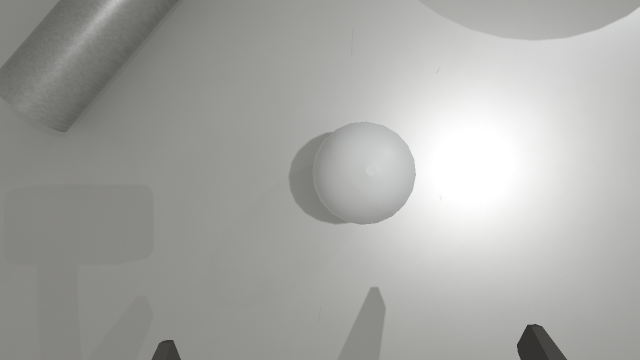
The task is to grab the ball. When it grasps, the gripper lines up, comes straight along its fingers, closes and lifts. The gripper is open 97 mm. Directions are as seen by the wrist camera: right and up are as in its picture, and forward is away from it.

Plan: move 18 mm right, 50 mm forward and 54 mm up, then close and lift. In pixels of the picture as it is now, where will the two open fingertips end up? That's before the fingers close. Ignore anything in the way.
(264, 162) and (506, 155)

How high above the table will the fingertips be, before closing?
27 mm

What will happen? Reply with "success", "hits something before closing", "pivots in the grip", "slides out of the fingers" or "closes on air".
success

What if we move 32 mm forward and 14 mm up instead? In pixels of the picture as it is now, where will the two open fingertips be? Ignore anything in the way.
(207, 273) and (480, 263)

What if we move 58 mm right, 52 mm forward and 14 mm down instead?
(365, 333) and (603, 322)

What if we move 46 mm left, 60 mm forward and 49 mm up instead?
(113, 174) and (346, 167)

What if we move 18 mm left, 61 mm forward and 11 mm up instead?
(182, 266) and (411, 258)

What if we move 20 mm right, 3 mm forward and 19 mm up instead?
(250, 278) and (583, 265)

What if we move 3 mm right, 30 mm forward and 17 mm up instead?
(213, 267) and (489, 256)

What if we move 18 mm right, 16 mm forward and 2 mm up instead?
(253, 323) and (555, 310)
